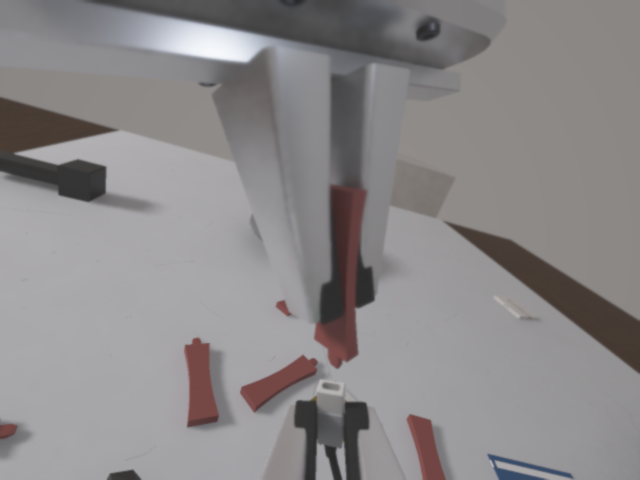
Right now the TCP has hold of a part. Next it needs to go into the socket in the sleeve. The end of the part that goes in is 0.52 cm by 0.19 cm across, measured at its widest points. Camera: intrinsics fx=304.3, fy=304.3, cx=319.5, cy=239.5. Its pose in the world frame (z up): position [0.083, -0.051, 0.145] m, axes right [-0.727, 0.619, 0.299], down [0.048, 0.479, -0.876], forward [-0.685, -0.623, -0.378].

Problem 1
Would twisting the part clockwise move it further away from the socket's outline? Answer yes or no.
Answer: Yes
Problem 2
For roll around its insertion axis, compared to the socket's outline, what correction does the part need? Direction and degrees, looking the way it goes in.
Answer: Counterclockwise 36°
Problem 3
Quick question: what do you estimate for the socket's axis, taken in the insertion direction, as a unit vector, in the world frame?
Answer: [-0.20, 0.23, -0.95]
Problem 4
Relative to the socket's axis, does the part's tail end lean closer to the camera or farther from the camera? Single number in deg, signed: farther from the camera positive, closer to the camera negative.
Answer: 2
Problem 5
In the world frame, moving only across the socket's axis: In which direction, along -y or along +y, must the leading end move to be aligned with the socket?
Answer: -y
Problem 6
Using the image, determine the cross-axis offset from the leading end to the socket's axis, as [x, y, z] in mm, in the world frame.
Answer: [0.0, -1.3, -0.3]
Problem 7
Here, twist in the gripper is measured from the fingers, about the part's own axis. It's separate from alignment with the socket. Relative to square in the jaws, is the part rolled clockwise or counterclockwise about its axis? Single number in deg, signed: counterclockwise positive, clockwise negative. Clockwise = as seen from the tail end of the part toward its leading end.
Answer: 5
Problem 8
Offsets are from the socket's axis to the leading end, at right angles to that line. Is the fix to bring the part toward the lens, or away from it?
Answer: Away from the lens, 1 mm.
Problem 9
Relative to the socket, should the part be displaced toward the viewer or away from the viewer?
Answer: Away from the viewer
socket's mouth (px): (331, 386)
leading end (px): (334, 365)
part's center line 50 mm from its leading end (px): (339, 197)
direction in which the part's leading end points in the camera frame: [-0.01, 0.95, 0.32]
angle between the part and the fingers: 9°
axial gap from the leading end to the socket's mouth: 9 mm
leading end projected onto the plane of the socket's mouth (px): (334, 389)
